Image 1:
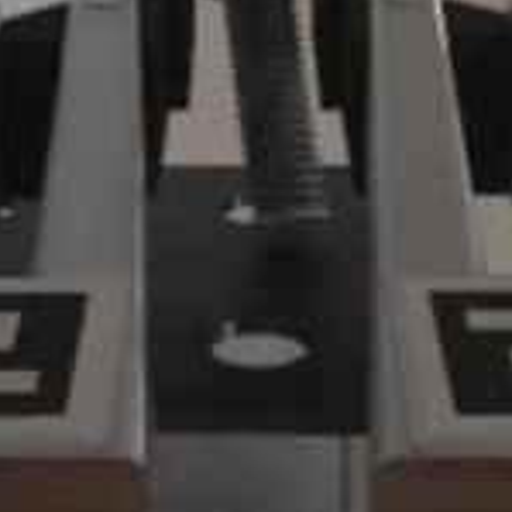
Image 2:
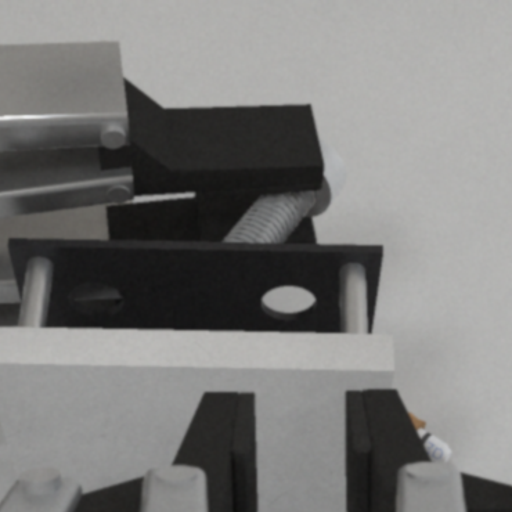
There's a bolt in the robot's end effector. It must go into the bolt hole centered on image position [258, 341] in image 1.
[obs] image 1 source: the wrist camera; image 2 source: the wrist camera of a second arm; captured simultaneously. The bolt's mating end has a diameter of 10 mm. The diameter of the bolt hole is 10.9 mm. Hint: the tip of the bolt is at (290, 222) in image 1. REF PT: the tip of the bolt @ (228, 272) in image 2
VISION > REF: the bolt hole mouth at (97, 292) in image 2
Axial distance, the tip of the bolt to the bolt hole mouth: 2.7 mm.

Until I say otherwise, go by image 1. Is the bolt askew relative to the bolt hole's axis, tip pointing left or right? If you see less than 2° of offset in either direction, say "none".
right
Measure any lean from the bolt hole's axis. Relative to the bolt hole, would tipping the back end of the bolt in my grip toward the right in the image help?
Yes
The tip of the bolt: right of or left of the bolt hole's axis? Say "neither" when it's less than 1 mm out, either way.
right
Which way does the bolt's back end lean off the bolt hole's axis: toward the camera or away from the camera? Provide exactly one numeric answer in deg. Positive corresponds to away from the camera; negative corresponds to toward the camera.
27
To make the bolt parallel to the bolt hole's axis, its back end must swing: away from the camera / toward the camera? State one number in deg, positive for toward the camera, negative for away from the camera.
27
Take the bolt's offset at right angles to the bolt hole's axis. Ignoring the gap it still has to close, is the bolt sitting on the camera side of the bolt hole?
No
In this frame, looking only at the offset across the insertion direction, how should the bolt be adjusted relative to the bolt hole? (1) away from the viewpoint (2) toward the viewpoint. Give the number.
2
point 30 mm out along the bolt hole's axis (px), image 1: (255, 61)
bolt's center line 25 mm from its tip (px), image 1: (262, 26)
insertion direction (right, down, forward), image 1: [0.02, 0.99, 0.16]
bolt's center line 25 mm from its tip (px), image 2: (285, 202)
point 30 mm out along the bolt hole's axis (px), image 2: (109, 181)
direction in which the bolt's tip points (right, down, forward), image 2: [-0.47, 0.66, -0.58]
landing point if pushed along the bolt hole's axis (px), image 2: (227, 283)
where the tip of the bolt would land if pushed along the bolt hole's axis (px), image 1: (290, 243)
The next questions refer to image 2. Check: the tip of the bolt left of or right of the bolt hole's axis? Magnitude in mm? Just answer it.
right, 25.7 mm
